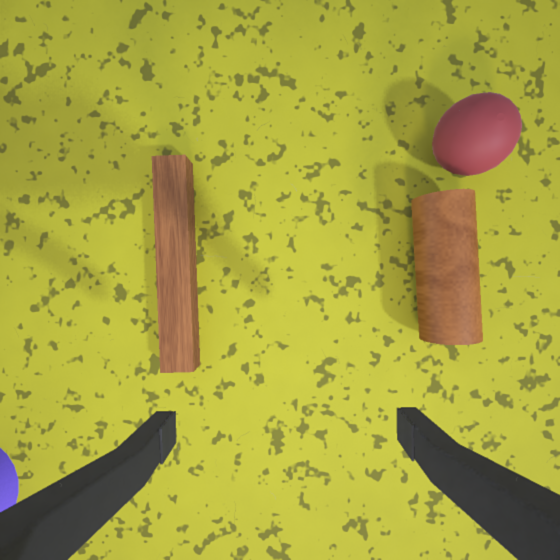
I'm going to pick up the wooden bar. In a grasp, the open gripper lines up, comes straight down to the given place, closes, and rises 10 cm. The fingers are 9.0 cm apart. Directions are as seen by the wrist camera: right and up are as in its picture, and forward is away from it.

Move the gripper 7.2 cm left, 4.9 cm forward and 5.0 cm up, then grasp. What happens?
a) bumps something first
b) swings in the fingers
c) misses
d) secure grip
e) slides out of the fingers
c

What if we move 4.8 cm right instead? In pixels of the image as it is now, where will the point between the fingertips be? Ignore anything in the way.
(403, 425)

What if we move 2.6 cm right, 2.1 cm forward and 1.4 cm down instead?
(338, 433)

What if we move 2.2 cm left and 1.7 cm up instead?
(231, 384)

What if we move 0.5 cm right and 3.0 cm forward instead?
(294, 397)

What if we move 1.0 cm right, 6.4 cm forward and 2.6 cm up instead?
(300, 334)

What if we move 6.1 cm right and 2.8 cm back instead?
(479, 467)

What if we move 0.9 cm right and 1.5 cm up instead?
(306, 389)
